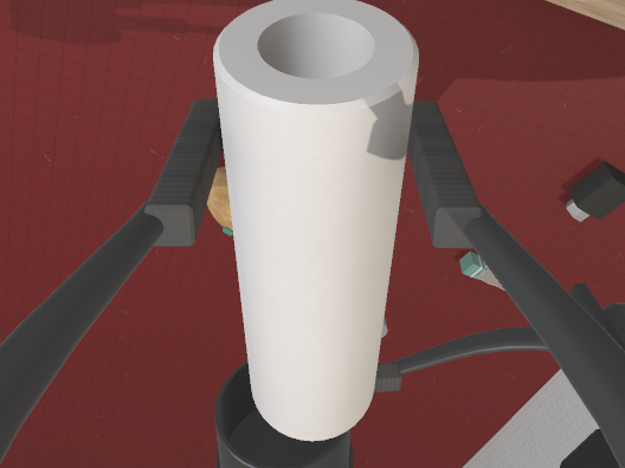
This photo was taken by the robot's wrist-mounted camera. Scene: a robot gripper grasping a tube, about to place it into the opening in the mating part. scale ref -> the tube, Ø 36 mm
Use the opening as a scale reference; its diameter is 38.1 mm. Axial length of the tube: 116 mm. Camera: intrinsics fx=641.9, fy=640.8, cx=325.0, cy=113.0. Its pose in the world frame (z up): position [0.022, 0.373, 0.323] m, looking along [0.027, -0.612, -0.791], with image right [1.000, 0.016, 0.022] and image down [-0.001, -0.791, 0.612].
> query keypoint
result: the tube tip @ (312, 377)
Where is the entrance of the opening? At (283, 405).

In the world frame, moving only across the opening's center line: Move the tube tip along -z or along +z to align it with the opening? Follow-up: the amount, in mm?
0 mm
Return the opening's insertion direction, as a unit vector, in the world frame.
[0.00, -0.99, 0.13]
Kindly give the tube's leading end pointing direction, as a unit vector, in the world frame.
[0.00, -1.00, -0.04]
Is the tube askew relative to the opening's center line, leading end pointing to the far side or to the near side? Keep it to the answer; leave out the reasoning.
Far side
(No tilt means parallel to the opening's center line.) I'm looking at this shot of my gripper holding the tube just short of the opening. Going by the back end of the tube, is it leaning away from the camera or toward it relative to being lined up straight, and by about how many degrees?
Toward the camera, 10°
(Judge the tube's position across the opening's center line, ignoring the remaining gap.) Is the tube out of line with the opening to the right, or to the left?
right
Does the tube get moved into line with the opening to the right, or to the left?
left
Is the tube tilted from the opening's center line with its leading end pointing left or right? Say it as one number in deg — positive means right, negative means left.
0
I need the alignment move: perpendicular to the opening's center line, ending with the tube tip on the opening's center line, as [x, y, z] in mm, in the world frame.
[-8.9, 0.0, -0.2]
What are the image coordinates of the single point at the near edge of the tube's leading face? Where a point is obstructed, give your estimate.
(315, 440)
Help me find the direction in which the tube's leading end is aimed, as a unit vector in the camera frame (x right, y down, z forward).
[-0.02, 0.77, 0.64]
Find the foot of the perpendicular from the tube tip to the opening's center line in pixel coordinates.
(282, 376)
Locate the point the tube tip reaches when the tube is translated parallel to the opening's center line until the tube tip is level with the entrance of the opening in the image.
(312, 405)
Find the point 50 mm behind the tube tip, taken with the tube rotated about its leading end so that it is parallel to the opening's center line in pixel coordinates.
(313, 247)
